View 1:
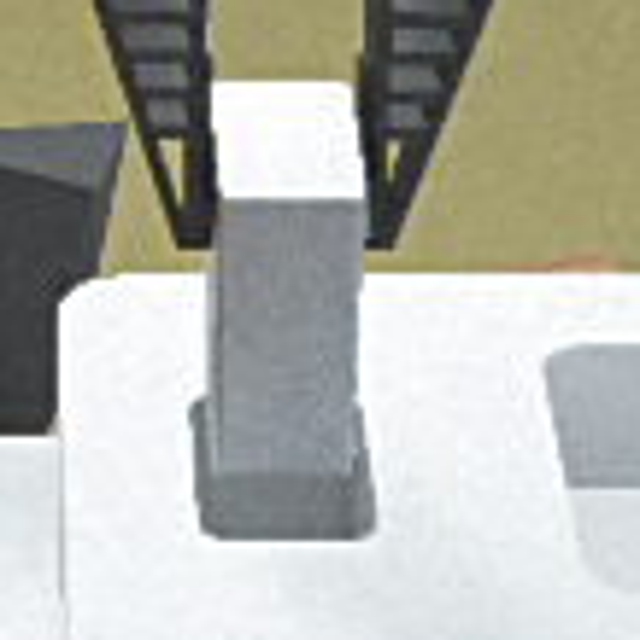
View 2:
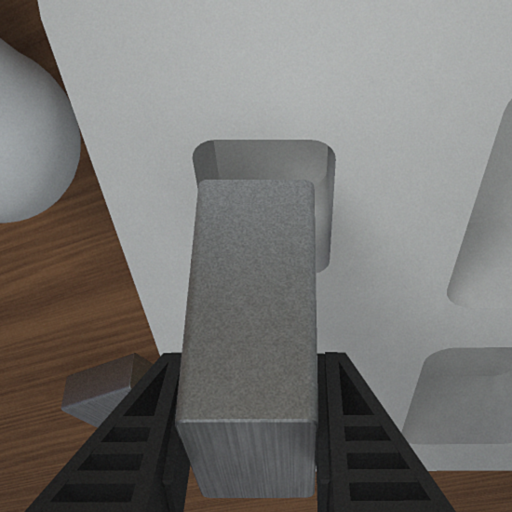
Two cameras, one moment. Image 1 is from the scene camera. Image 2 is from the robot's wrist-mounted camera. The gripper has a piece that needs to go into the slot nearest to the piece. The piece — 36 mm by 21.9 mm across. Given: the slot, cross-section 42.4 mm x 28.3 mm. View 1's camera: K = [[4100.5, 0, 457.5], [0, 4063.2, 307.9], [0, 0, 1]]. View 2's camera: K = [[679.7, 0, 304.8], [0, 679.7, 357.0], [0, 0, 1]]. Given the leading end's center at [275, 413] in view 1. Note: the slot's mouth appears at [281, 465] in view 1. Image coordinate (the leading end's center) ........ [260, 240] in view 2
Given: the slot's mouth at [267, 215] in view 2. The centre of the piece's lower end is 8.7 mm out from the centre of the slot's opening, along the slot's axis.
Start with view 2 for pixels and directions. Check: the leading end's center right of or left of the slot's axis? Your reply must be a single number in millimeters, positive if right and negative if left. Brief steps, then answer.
Leading end at [260, 240], slot at [267, 215]
Gap along the axis ≈ 8.7 mm
Pushed straight in, it lands at [261, 209]
Its miss has a component of 6.1 px left
Scale that way ≈ 4.63 px/mm
Offset = 6.1 / 4.63 = 1.3 mm
Answer: -1.3
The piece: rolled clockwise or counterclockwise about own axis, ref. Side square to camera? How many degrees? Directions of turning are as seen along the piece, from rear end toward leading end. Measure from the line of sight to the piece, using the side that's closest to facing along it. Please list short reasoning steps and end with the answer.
Across its leading end, its midline runs from [208, 240] to [312, 241]
Square to the camera, that would run from [208, 238] to [312, 243]
So it's rolled about 4° counterclockwise
Answer: Counterclockwise, 4°
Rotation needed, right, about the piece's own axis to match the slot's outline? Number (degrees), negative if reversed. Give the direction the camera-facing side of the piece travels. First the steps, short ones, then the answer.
Across its leading end, its midline runs from [208, 240] to [312, 241]
Matched to the slot, that would run from [208, 240] to [312, 241]
So it's rolled about 0°
Answer: 0
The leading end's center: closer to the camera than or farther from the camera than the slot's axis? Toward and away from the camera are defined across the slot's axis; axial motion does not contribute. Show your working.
View 2: leading end at [260, 240], slot at [267, 215]
View 1: leading end at [275, 413], slot at [281, 465]
Let g be the gap along the axis, d the offset away from view 2's camera, and s the offset to the right in view 2
s ≈ -1.3 mm
In view 2 it looks 5.3 mm out along the axis: 0.75 g + 0.67 d = 5.3
In view 1 it looks 8.2 mm out along the axis: 0.83 g - 0.56 d + 0.01 s = 8.2
Solving: g = 8.7 mm, d = -1.8 mm
Answer: Closer
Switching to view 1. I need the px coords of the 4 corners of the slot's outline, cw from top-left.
[186, 392], [360, 392], [382, 541], [198, 542]
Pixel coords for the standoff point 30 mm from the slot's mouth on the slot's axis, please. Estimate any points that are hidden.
[289, 304]
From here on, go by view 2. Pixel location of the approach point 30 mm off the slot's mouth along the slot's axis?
[264, 332]
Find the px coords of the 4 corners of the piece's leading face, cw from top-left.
[197, 178], [314, 178], [311, 291], [217, 291]
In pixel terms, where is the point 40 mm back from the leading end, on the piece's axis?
[254, 414]
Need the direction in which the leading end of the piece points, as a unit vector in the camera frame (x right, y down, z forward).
[-0.01, -0.87, 0.50]
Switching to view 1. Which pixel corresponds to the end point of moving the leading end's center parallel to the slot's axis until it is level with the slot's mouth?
[273, 458]
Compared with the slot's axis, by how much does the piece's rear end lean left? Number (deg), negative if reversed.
0
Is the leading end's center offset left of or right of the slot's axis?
Left
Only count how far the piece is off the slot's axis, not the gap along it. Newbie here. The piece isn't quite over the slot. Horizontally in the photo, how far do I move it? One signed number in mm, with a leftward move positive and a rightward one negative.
-1.4 mm
